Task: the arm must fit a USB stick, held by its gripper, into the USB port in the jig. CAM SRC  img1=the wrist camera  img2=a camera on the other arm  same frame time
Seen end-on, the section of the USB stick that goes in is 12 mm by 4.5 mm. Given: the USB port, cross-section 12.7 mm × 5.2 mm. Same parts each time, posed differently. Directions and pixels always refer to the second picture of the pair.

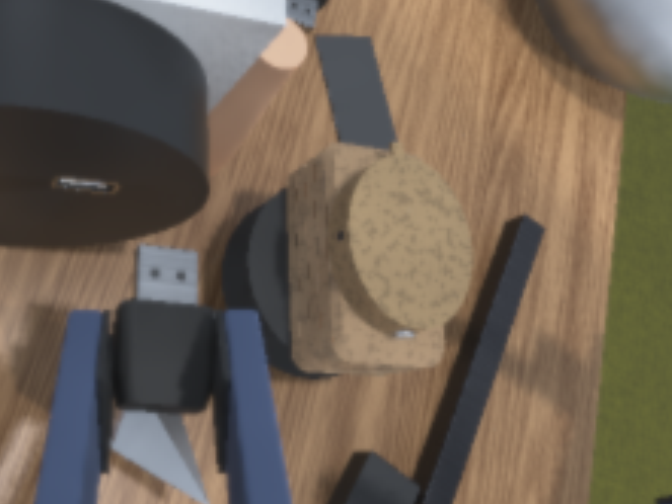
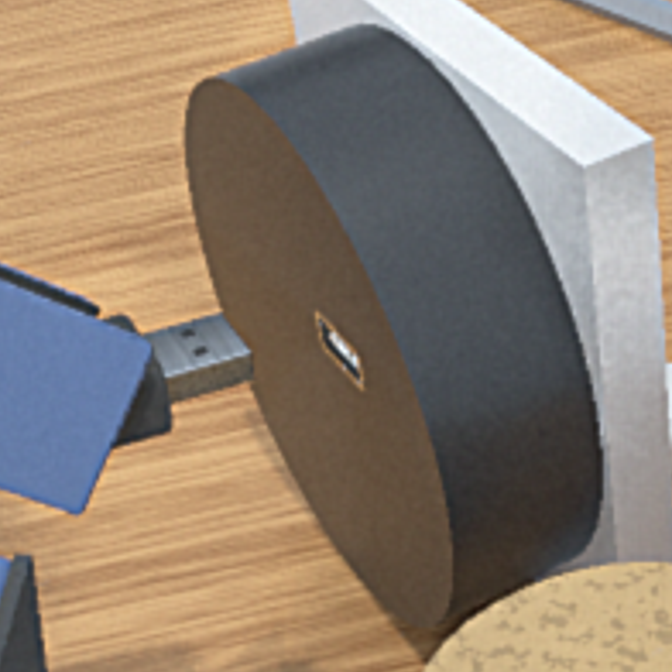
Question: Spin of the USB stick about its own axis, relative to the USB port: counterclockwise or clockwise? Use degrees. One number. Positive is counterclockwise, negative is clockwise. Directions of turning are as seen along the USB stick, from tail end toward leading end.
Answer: 4
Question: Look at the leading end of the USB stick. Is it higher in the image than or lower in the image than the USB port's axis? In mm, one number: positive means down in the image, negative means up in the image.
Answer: -5.9
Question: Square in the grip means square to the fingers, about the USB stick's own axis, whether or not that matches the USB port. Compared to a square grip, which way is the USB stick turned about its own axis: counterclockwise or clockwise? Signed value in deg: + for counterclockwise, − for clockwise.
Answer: -15
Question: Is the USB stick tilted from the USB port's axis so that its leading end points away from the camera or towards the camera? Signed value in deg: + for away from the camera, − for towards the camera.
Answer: 0
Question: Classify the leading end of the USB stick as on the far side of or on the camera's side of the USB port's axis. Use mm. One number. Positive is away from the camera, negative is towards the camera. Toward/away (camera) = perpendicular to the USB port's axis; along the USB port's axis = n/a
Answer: -20.3
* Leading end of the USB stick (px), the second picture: (237, 345)
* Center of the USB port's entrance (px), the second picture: (339, 350)
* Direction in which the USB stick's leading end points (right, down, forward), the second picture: [0.91, -0.28, 0.30]

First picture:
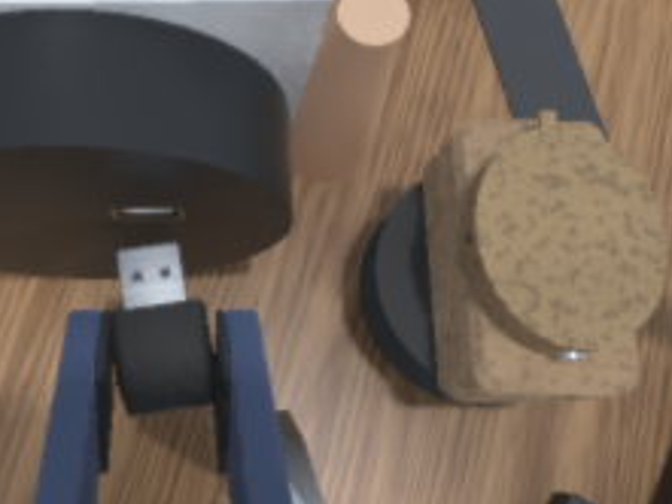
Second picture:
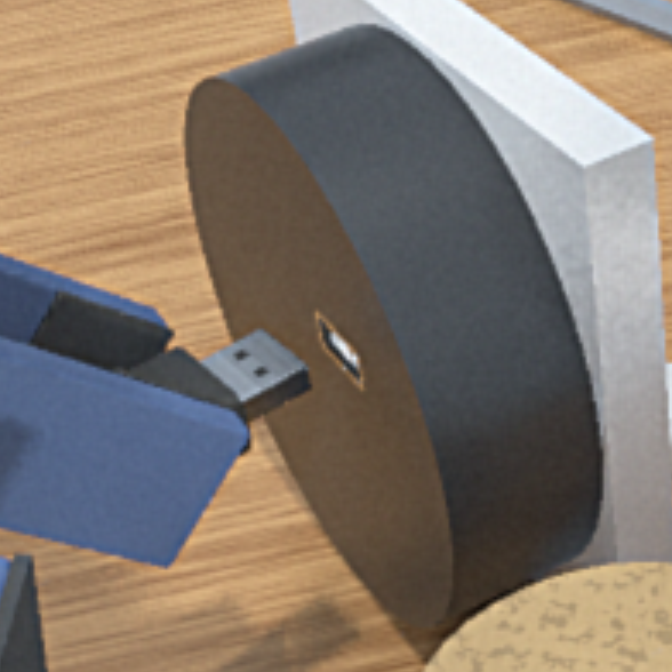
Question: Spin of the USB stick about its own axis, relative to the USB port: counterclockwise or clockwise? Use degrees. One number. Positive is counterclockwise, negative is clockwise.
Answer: -2
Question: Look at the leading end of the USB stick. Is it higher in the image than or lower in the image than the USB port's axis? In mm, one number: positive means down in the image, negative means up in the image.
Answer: -1.8
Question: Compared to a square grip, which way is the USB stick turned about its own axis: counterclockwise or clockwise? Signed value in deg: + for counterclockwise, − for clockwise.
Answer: 0
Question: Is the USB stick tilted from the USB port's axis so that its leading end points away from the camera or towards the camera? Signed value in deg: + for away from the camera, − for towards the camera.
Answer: 6
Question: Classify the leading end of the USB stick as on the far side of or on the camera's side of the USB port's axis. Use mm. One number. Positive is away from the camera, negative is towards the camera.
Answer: -1.3
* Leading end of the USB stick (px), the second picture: (287, 358)
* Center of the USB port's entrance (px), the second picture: (339, 350)
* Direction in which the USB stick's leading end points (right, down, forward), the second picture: [0.80, -0.46, 0.39]
